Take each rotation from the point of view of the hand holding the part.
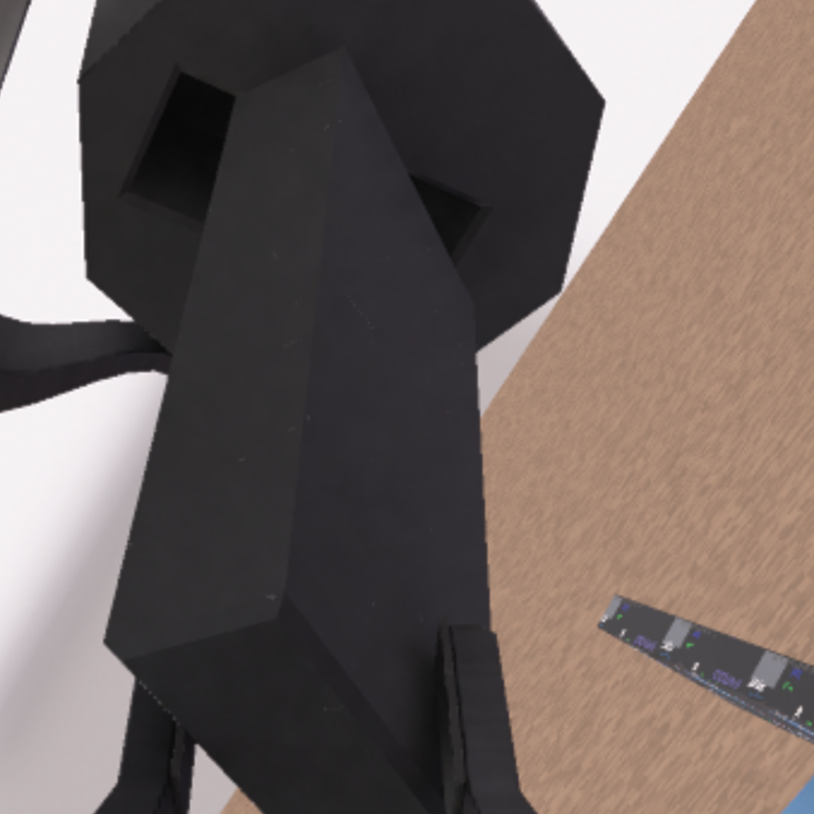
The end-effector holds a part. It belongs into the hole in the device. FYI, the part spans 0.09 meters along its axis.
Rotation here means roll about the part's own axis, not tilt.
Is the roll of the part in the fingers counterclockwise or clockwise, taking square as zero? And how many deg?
Counterclockwise, 27 degrees
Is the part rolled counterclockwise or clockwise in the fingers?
Counterclockwise
